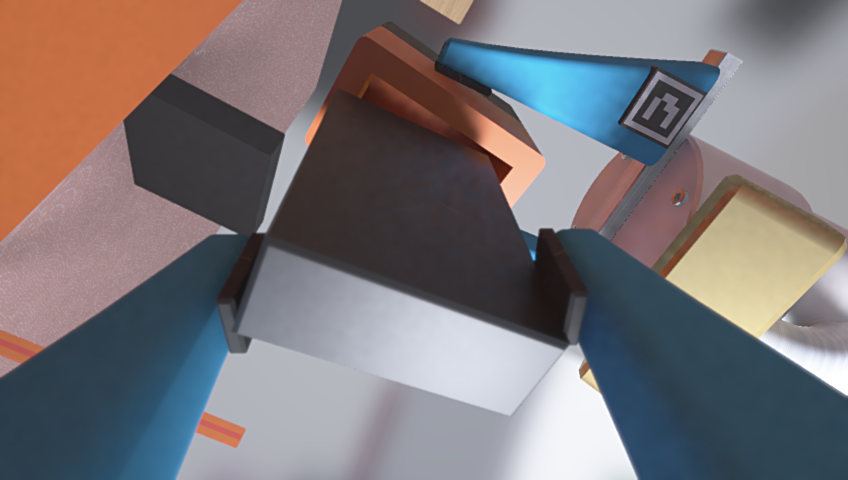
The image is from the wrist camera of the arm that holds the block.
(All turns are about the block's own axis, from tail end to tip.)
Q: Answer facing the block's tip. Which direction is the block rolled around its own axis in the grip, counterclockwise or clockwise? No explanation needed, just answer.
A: counterclockwise
